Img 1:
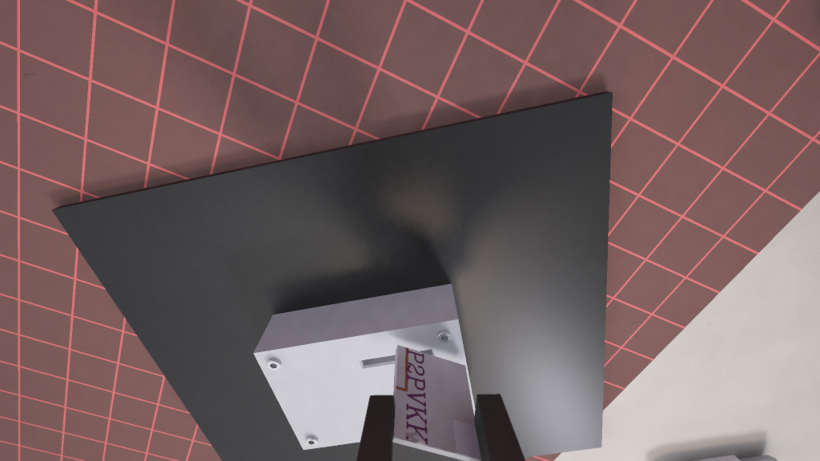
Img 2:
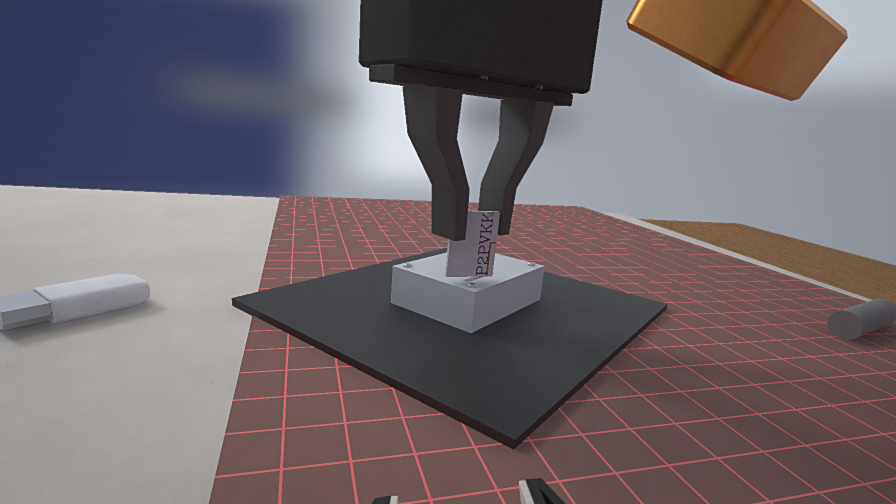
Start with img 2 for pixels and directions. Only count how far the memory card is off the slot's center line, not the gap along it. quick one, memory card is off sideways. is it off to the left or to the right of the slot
to the left
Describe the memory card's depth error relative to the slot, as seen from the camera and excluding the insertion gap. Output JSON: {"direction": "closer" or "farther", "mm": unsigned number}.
{"direction": "closer", "mm": 10.2}
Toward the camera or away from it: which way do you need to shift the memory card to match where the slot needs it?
Away
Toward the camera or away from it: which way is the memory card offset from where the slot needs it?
Toward
